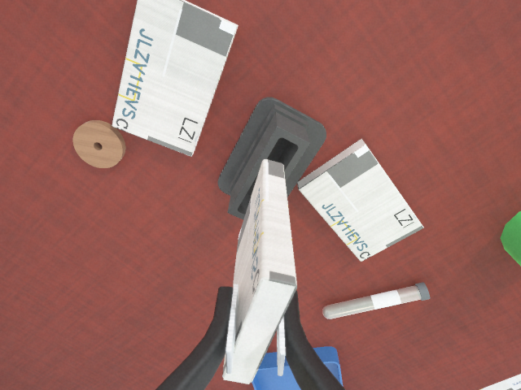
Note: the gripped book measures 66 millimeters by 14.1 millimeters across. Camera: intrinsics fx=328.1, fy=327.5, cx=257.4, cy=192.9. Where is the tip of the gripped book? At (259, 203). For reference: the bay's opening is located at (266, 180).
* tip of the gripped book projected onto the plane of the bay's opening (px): (260, 190)
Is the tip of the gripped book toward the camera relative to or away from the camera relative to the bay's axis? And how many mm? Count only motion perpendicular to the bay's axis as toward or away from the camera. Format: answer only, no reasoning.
8.4 mm away
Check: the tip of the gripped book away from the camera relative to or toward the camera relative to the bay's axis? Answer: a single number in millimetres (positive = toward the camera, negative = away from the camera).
-8.4
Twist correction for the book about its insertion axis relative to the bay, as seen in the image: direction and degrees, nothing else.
clockwise 12°
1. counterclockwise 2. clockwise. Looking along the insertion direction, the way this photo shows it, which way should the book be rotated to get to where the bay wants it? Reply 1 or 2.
2
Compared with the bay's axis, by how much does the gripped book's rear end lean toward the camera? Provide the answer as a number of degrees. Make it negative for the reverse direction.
0
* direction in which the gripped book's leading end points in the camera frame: [0.02, -0.50, 0.86]
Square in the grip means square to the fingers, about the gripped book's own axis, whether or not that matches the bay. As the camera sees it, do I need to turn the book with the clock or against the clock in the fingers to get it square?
against
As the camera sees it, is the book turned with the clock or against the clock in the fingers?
with
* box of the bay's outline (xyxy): [236, 136, 299, 218]
